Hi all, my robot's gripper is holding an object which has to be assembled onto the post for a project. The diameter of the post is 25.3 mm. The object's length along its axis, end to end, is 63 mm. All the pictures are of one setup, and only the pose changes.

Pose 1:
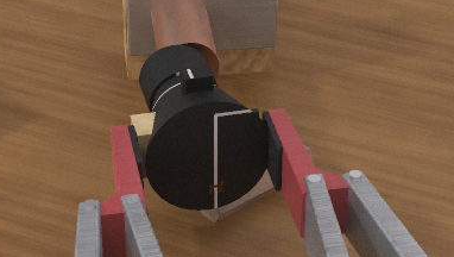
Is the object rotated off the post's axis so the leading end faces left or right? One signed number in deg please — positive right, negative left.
-7

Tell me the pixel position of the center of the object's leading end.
[173, 75]

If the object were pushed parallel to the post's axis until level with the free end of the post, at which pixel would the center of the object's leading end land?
[173, 72]

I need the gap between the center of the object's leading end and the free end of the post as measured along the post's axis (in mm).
2.6 mm

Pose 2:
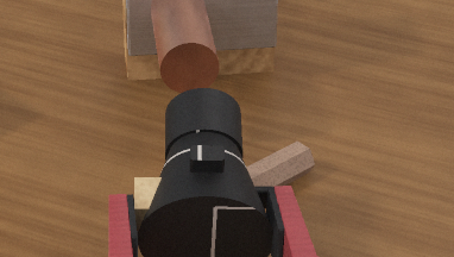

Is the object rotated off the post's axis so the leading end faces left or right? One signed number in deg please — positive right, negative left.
7

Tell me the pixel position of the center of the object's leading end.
[203, 114]

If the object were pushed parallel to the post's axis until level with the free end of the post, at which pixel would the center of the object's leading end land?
[192, 60]

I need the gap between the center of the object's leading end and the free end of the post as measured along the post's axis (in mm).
41.4 mm

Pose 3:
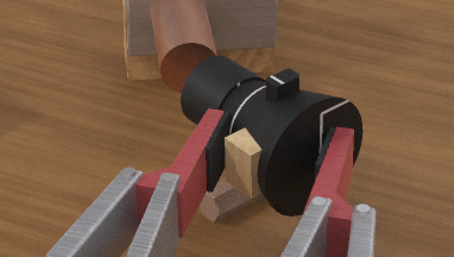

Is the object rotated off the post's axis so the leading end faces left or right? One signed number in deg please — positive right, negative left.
-32

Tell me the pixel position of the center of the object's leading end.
[209, 88]

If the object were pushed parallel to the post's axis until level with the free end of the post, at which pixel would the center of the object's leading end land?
[202, 59]

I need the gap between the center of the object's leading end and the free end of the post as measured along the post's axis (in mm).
23.4 mm

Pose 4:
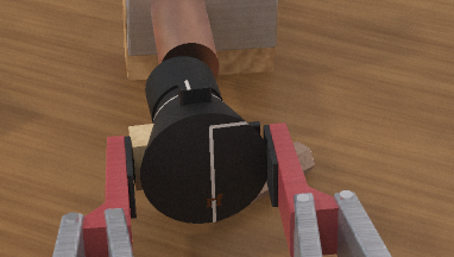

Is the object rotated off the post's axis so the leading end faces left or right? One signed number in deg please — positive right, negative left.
-3

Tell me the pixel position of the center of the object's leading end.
[180, 87]

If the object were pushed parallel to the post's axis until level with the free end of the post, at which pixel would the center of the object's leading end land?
[178, 75]

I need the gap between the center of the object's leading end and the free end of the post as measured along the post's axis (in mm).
9.9 mm

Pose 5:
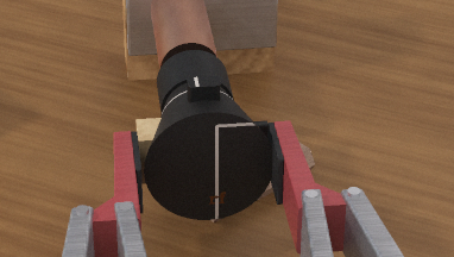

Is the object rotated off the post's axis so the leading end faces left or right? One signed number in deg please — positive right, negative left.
0

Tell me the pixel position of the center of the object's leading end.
[192, 80]

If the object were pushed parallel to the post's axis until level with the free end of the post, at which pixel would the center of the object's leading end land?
[189, 68]

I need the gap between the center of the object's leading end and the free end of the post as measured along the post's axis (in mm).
9.6 mm

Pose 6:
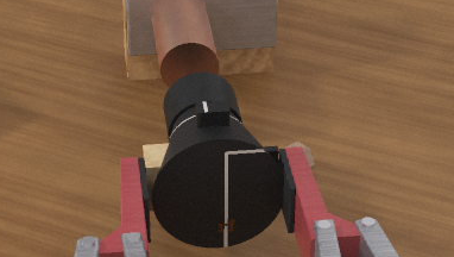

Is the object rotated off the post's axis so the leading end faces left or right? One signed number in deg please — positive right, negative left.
0

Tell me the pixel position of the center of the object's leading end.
[199, 103]

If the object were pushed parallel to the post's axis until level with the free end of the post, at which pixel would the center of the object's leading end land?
[193, 71]

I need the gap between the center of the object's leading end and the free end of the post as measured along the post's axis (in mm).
25.2 mm

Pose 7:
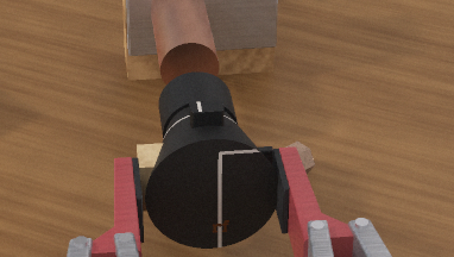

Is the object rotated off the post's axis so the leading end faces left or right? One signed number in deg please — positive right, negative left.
0

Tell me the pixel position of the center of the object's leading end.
[195, 102]

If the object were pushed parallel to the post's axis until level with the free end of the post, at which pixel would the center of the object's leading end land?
[188, 69]

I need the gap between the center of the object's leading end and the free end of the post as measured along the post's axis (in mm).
26.6 mm

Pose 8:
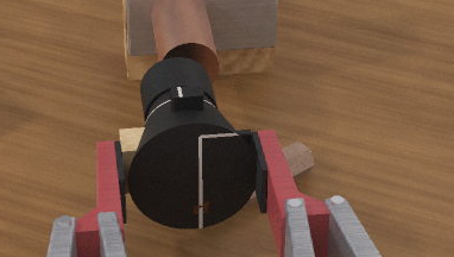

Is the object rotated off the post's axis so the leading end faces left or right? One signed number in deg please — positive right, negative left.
-1

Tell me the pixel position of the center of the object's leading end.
[175, 87]

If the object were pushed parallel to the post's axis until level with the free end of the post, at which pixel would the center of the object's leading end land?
[173, 73]

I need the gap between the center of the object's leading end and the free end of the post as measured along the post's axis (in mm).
11.6 mm
